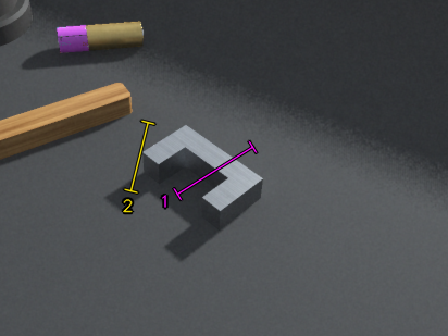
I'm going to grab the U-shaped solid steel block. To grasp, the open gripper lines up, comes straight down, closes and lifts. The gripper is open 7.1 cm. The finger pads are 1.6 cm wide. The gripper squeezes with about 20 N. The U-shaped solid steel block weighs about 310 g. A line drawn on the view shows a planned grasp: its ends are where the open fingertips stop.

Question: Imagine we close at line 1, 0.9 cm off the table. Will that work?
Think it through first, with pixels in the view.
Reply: Open fingertips: [177, 194] and [252, 147]
Way in: clear.
The fingers overlap it by 1.1 cm from their tips.
Width at the pads: 1.6 cm
Once gripped, the pads press on it head-on.
Weight: about 310 g
Center of mass: [206, 172], 0.9 cm horizontally from the middle of where it's gripped
The pads can hold that.
Answer: Yes.
